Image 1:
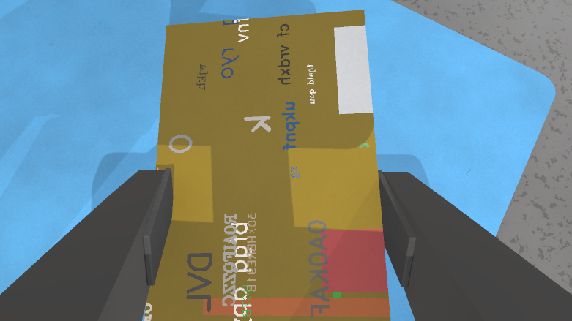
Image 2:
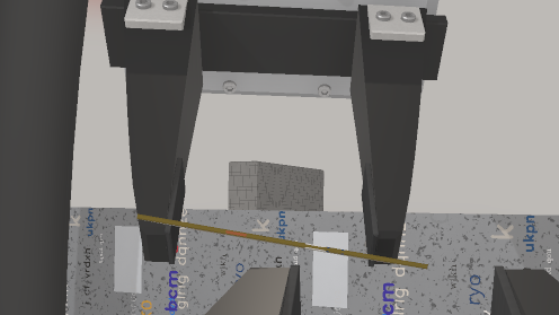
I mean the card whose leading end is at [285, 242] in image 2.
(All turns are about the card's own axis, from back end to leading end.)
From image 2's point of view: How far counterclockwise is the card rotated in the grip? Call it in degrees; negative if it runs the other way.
-9
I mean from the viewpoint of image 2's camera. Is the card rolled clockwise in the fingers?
yes
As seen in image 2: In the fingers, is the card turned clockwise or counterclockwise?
clockwise
